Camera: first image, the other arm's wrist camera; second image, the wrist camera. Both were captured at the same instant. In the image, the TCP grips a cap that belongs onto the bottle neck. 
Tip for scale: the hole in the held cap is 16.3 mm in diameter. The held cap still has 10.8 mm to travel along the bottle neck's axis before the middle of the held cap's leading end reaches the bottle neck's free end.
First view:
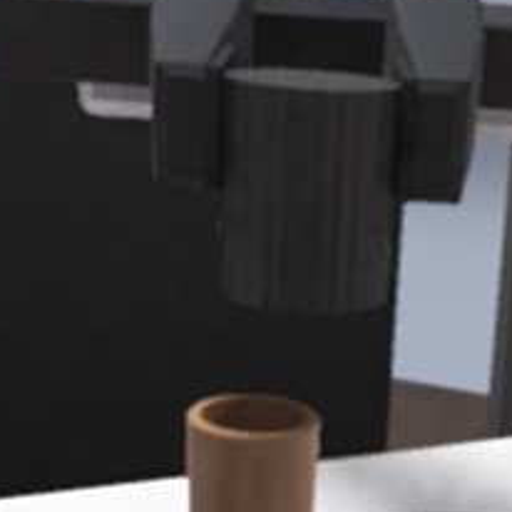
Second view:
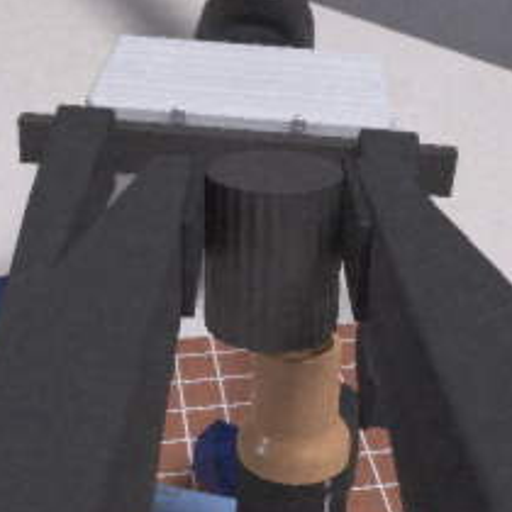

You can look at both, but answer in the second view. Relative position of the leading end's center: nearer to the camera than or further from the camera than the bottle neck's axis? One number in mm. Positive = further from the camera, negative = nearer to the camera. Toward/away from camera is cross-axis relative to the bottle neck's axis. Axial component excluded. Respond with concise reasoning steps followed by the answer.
The second view: leading end at (270, 321), bottle neck at (297, 340)
The first view: leading end at (303, 291), bottle neck at (253, 414)
Let g be the gap along the axis, d the offset away from the second view's camera, and s the offset to the right in the second view
s ≈ -4.4 mm
In the second view it looks 2.6 mm out along the axis: 0.88 g + 0.47 d + 0.01 s = 2.6
In the first view it looks 15.0 mm out along the axis: 0.94 g - 0.33 d + 0.03 s = 15.0
Solving: g = 10.9 mm, d = -14.8 mm
So: -14.8
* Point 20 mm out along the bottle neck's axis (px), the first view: (258, 238)
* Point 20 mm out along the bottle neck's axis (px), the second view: (301, 230)
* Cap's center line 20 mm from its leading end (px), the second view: (274, 197)
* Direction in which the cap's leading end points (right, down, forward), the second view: [-0.02, 0.95, 0.31]
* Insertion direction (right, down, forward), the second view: [-0.02, 0.95, 0.31]
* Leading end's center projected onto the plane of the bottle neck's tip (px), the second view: (268, 384)
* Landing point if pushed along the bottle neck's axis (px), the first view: (299, 378)
